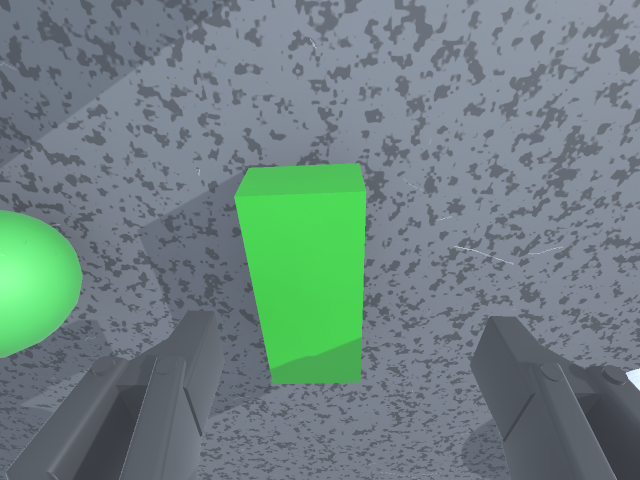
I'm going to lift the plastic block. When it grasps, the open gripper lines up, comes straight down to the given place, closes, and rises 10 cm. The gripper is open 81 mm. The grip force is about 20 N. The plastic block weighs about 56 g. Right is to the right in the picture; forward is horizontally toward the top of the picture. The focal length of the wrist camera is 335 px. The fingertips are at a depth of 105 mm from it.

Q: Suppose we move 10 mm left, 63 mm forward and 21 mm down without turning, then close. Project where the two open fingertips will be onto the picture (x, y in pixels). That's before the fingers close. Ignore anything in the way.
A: (163, 110) and (472, 116)

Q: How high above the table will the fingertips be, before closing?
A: 10 mm

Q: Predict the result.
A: The fingers miss it, and close on air.
